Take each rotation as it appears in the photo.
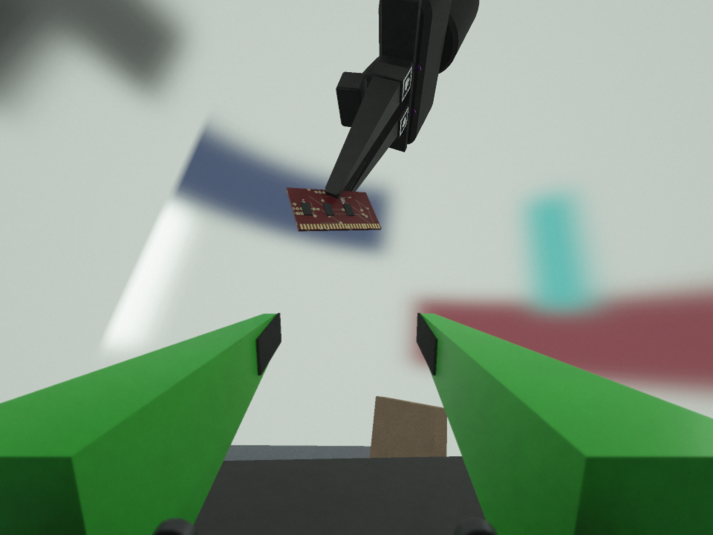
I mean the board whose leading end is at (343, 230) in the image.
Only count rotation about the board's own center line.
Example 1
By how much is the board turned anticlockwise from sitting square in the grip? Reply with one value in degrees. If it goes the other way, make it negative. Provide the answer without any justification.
-31
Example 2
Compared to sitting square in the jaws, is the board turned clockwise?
Yes
